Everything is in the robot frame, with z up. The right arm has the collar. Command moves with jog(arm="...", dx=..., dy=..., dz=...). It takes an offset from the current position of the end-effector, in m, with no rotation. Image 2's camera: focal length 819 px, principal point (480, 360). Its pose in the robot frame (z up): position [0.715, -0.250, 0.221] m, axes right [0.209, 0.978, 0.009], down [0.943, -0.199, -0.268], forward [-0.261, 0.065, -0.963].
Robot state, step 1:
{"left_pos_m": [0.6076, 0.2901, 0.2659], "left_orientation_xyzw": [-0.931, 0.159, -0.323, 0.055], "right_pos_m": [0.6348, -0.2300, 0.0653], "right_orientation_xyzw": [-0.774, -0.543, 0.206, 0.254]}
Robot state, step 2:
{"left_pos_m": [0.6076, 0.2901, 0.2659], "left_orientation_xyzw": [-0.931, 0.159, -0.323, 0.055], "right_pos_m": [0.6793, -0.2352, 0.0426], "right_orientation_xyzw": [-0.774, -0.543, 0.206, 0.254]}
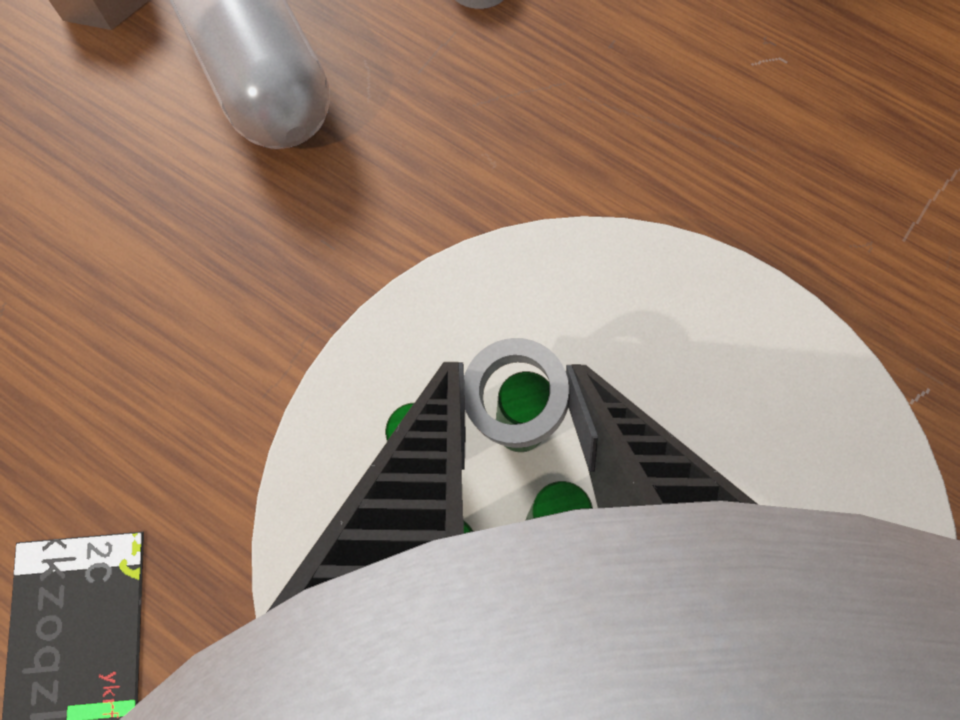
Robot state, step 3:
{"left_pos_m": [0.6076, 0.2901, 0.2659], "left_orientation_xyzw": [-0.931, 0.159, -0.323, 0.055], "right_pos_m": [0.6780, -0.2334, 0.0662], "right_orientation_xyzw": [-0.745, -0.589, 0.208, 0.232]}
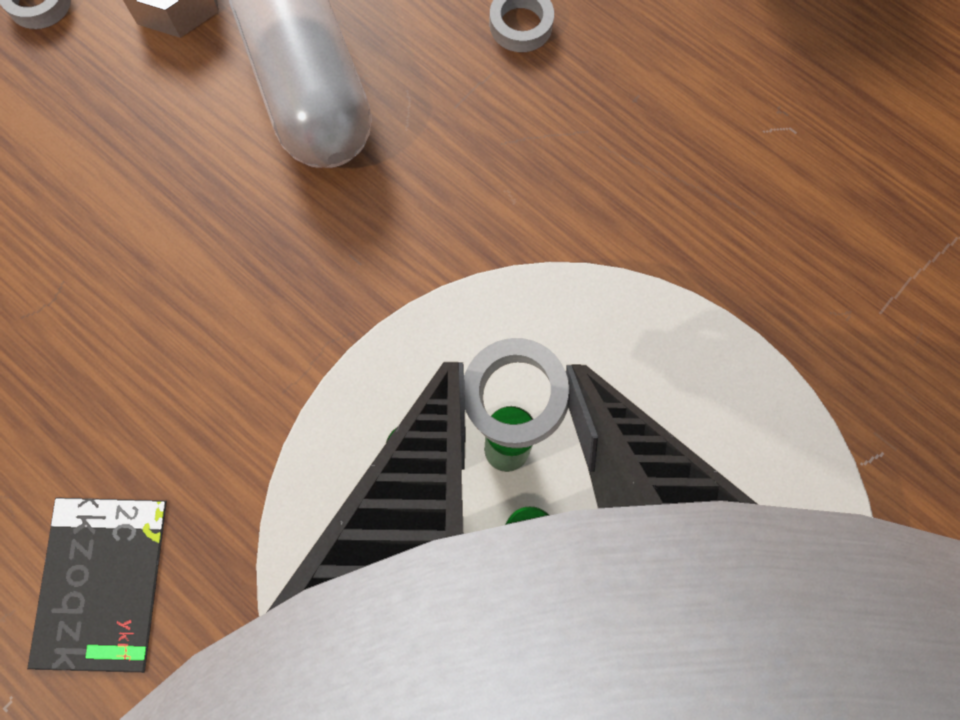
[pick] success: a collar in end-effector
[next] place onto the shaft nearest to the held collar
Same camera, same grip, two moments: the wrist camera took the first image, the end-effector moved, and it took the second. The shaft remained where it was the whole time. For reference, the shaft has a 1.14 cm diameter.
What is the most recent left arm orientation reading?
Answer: [-0.931, 0.159, -0.323, 0.055]
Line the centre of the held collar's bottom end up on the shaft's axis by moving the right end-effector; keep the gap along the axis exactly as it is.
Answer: jog(arm="right", dx=0.0017, dy=-0.0004, dz=0.0000)
